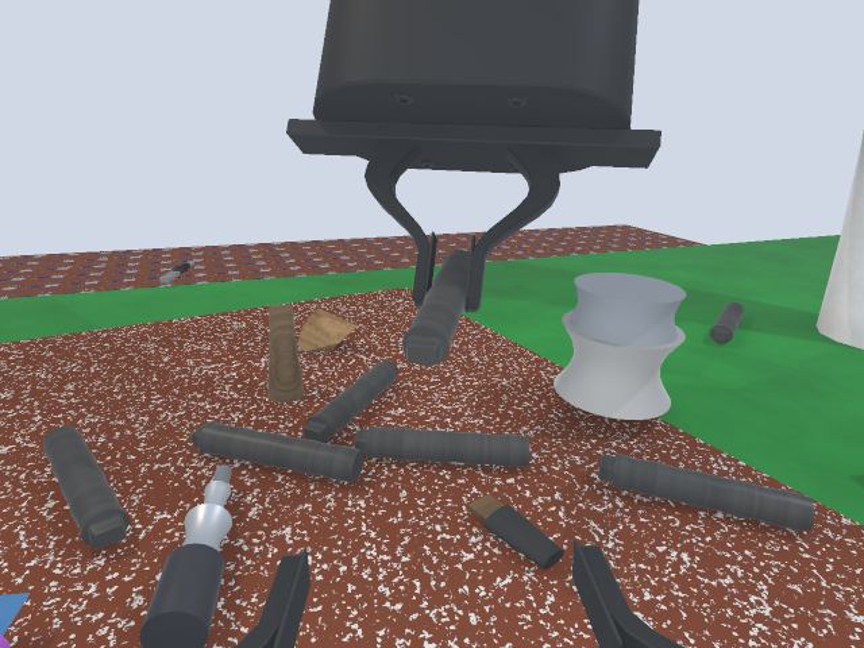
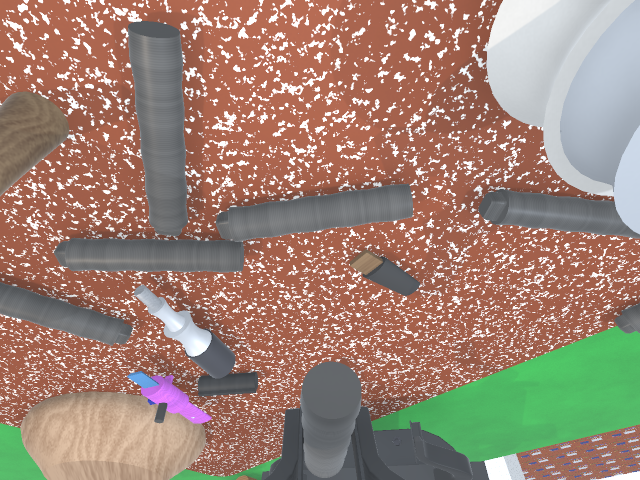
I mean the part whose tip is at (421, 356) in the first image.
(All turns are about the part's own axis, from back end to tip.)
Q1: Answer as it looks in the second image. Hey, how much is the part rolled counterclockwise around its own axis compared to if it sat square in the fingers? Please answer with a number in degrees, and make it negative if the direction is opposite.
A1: 0
